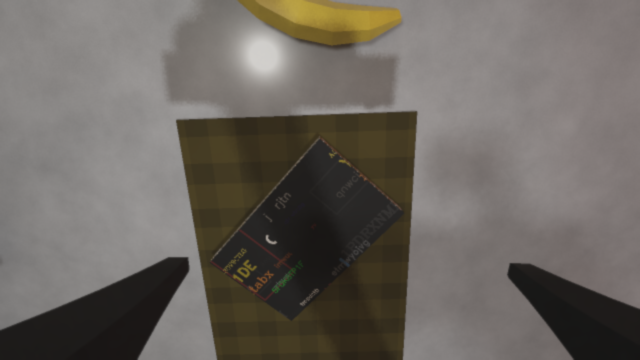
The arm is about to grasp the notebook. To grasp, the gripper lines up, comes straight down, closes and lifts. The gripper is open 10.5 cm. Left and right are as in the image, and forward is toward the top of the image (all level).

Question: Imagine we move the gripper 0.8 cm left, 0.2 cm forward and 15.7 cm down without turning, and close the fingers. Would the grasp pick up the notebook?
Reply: No.

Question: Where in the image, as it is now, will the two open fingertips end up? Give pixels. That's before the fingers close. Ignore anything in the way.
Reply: (259, 155) and (385, 158)

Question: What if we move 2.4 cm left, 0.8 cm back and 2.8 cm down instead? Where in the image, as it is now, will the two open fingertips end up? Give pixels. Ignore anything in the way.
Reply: (163, 242) and (409, 247)
